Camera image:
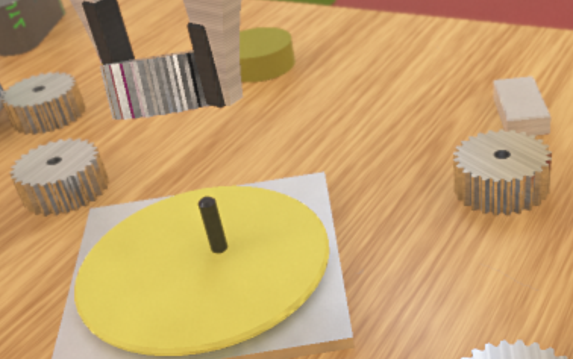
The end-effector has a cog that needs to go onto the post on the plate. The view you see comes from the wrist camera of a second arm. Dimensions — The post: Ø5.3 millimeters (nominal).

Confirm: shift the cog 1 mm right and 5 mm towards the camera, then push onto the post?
No. That move goes the wrong way. Tilt the cog's upper end 3.4° left and 21.2° towards the camera, pivoting on its lower end. Move the cog 1 mm right and 5 mm away from the camera. Then guide it straight on.
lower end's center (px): [174, 107]
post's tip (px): [205, 199]
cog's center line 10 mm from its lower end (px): [165, 67]
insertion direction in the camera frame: [0.10, 0.77, 0.63]
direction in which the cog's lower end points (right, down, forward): [0.15, 0.94, 0.30]
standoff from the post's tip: 32 mm
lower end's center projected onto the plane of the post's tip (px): [203, 209]
